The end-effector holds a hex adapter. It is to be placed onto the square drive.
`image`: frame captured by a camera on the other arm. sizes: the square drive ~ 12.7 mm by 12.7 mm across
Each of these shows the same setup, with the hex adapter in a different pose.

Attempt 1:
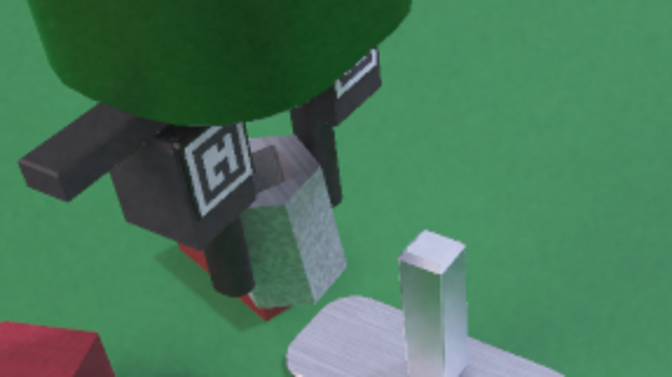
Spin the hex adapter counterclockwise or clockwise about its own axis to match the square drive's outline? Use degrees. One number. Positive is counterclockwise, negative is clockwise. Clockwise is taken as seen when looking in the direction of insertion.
30

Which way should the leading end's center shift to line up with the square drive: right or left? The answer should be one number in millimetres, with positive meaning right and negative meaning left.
33.9

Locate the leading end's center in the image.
(291, 271)

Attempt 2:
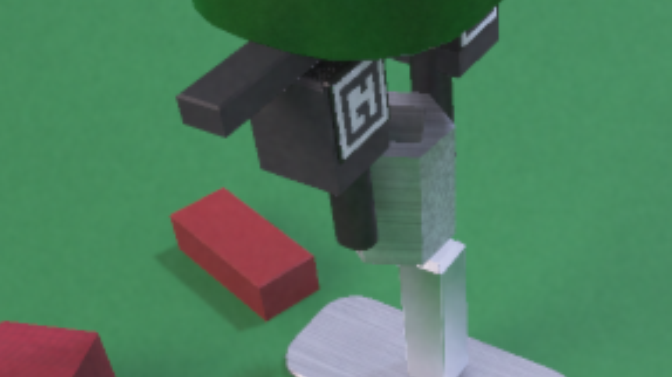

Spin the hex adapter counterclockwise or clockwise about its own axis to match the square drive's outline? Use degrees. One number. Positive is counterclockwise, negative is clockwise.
-26

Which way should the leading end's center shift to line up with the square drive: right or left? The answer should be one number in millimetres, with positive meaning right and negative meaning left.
7.6

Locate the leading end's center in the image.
(398, 232)
